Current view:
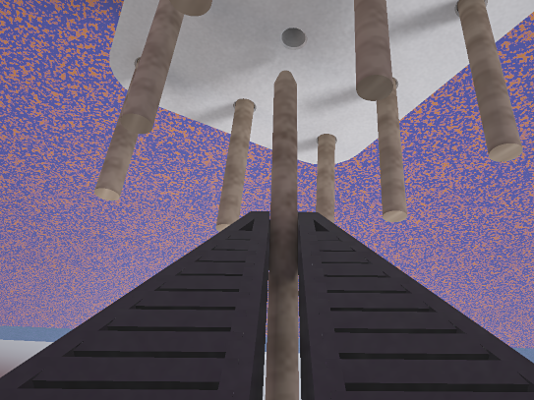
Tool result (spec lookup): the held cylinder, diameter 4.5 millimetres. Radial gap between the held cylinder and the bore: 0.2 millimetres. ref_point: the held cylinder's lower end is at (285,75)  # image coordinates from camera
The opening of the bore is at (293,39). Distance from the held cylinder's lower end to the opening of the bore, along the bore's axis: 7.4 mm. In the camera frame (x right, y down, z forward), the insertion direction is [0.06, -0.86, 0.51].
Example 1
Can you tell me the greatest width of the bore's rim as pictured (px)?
24

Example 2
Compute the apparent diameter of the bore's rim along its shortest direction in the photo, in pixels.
19

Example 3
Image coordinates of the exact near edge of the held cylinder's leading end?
(285,70)

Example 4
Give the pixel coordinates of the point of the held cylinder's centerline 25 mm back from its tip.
(284,182)

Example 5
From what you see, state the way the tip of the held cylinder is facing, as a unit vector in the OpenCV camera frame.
[0.00, -0.87, 0.50]

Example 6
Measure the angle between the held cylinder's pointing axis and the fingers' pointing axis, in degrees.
34

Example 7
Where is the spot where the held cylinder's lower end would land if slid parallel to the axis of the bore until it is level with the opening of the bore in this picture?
(287,49)

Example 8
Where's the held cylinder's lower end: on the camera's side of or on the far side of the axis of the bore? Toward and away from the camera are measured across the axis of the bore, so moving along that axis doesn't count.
Far side

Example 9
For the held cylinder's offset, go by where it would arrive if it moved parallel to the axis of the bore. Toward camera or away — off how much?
2.8 mm away from the camera.

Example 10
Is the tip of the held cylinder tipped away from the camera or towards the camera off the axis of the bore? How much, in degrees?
1° towards

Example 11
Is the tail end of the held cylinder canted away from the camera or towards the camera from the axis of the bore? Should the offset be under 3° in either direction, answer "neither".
neither

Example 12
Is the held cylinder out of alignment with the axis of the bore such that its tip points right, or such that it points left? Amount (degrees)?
3° left

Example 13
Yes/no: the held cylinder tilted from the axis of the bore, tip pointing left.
Yes
